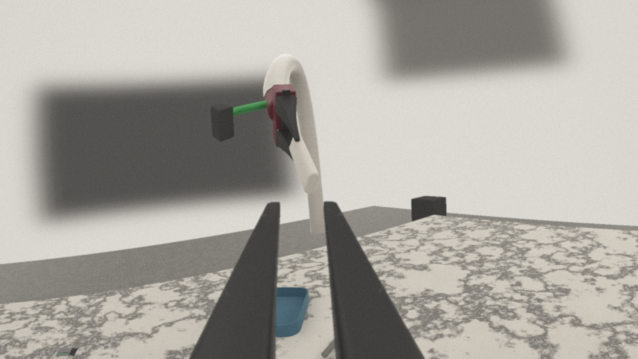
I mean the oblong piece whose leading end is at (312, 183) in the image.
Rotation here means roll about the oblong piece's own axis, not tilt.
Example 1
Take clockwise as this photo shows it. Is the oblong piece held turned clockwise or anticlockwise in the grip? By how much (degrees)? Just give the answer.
Clockwise, 17.9°
